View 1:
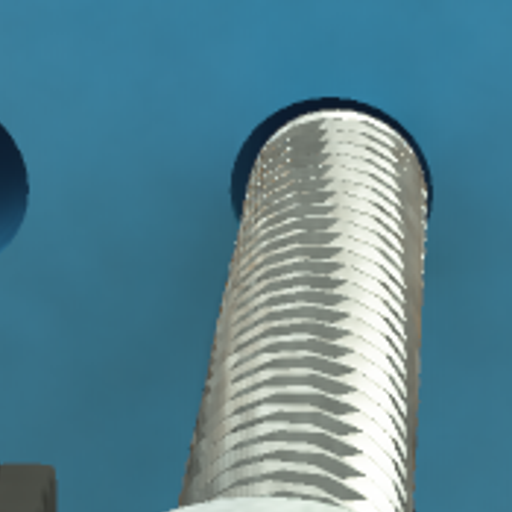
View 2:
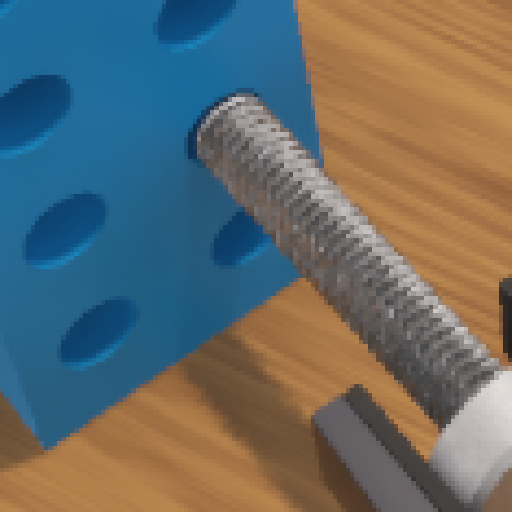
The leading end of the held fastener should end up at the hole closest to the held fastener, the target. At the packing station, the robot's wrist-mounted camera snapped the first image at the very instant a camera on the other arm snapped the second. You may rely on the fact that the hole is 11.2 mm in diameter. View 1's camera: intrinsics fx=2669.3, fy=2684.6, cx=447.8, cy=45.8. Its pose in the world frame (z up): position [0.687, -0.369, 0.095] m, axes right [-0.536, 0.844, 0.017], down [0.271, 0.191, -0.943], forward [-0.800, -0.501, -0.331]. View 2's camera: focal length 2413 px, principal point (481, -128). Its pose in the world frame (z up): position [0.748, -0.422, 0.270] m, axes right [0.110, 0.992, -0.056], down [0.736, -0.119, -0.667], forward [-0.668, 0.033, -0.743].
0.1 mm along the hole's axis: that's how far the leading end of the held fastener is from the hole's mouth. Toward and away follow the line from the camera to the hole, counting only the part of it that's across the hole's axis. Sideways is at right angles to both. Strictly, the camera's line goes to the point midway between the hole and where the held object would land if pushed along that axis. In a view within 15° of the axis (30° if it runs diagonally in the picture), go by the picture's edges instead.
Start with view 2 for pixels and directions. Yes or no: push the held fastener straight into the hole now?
Yes. It's lined up and straight, so slide it straight in.
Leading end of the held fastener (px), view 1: (337, 189)
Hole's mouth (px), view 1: (331, 192)
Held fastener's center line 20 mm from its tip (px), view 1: (317, 350)
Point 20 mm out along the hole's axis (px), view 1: (310, 353)
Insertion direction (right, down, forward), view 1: [0.01, -0.33, 0.94]
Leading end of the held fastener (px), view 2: (227, 126)
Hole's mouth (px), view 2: (224, 127)
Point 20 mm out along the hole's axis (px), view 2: (322, 237)
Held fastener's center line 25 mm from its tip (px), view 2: (351, 264)
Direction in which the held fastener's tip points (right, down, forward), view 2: [-0.62, -0.56, 0.55]
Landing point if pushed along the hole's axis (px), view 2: (226, 125)
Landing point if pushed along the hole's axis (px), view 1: (337, 188)
